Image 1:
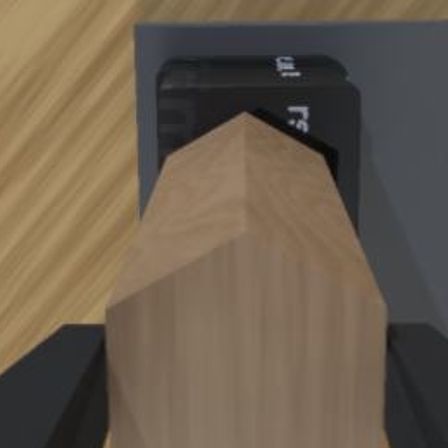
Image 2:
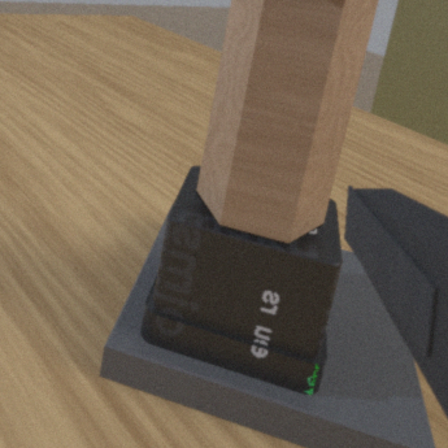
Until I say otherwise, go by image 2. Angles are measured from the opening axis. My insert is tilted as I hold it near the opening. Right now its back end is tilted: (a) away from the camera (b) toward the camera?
b
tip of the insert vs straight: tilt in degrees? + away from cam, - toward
+2.4°
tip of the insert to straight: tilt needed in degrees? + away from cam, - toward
-2.4°
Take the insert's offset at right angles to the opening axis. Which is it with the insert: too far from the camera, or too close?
Too close to the camera, 3.1 mm.
